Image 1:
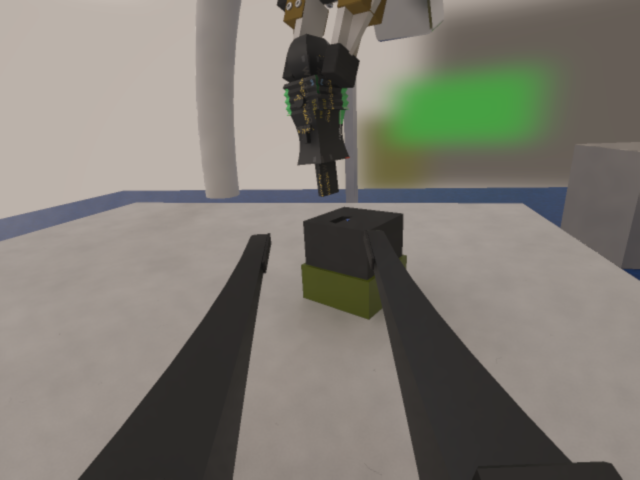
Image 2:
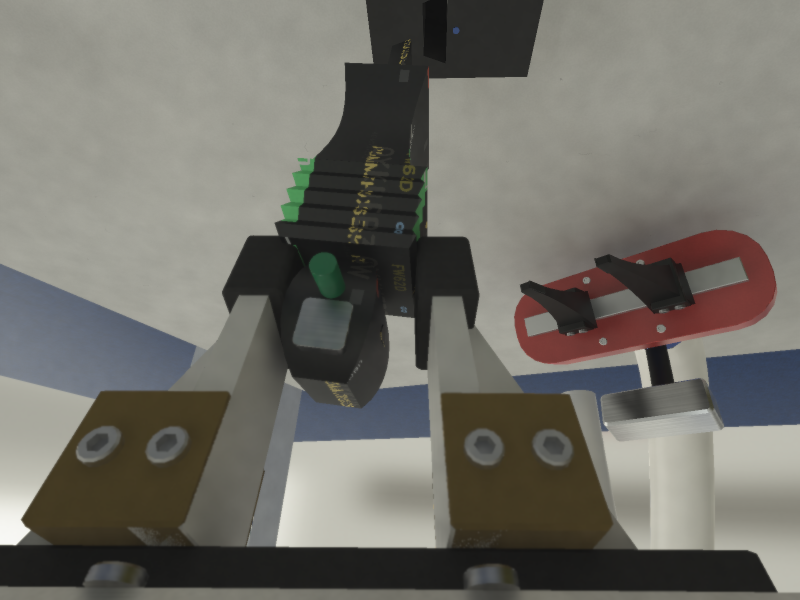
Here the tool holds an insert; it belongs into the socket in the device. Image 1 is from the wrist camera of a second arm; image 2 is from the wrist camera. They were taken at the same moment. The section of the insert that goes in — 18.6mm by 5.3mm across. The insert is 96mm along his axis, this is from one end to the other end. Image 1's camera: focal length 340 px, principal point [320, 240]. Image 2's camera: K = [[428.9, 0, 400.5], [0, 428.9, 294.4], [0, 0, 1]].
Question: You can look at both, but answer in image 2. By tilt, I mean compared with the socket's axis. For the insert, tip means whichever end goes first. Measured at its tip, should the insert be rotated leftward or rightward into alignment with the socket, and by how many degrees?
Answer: Leftward, 5°

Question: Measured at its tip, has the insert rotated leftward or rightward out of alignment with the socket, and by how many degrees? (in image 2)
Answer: Rightward, 5°

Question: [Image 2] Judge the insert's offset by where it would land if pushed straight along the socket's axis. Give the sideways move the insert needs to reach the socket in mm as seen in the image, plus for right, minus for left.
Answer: +9 mm

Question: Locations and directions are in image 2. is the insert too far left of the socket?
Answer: yes

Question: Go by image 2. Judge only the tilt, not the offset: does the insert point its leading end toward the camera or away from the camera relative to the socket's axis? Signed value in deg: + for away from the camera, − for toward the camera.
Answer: -1

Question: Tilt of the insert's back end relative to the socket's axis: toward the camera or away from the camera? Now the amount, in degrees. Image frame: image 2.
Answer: away, 1°

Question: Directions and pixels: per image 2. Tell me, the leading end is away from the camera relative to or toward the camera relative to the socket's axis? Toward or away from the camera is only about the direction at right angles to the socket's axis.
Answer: away

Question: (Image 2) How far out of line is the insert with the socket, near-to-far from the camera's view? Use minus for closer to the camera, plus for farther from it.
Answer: +2 mm
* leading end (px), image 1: [328, 194]
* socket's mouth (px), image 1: [340, 219]
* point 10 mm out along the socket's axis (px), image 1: [339, 205]
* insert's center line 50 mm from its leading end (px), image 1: [319, 118]
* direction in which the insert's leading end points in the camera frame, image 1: [0.12, 0.96, 0.26]
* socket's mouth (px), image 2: [434, 30]
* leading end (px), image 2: [403, 68]
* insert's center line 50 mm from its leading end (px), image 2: [373, 202]
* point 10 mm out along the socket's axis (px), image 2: [434, 50]
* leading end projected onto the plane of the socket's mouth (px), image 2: [406, 34]
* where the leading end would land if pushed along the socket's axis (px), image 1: [329, 218]

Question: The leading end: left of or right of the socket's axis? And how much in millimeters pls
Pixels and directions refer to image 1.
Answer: left, 8 mm

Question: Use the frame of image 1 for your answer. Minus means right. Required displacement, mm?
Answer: -8 mm
